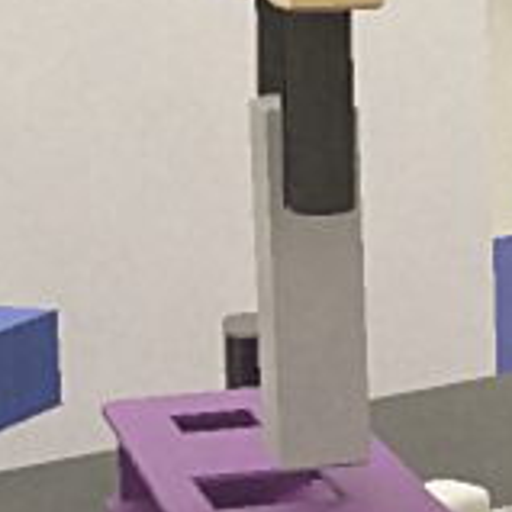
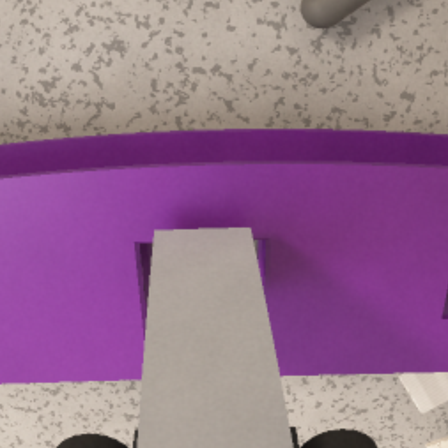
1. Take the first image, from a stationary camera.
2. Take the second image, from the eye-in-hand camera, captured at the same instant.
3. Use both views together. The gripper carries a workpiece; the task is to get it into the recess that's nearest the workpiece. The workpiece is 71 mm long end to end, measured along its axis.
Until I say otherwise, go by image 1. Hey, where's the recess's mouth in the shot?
(268, 487)
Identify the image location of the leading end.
(316, 457)
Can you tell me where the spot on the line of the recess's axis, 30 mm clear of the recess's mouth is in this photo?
(262, 336)
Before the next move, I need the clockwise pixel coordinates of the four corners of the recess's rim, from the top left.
(194, 477), (318, 465), (345, 496), (216, 509)
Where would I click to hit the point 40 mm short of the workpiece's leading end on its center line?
(308, 258)
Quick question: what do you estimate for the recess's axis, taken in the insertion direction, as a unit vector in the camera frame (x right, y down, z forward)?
[0.03, 0.99, 0.15]
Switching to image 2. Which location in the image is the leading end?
(203, 267)
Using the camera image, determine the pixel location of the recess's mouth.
(204, 297)
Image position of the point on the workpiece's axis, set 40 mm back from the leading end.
(210, 403)
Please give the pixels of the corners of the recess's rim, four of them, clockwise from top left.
(138, 245), (266, 242), (263, 344), (149, 348)
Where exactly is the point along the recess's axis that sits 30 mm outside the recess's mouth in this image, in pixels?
(204, 388)
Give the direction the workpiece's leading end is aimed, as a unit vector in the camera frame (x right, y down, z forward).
[-0.04, -0.64, 0.76]
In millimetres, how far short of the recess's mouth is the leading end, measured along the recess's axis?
5 mm
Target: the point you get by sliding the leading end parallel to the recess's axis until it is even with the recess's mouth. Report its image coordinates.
(203, 256)
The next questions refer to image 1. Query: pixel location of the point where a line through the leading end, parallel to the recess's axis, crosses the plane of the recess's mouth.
(317, 482)
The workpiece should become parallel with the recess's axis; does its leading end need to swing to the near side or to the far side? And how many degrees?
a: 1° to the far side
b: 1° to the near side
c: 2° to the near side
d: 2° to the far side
c
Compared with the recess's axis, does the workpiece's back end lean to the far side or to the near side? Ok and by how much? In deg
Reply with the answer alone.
near side, 2°
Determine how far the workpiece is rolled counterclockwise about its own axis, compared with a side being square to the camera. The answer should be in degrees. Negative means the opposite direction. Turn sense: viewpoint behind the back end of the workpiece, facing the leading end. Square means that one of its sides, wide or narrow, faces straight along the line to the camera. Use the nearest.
11
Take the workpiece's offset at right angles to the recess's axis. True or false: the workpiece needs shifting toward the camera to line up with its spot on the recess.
True
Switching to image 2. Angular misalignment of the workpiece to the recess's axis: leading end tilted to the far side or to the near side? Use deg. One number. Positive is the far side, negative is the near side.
0
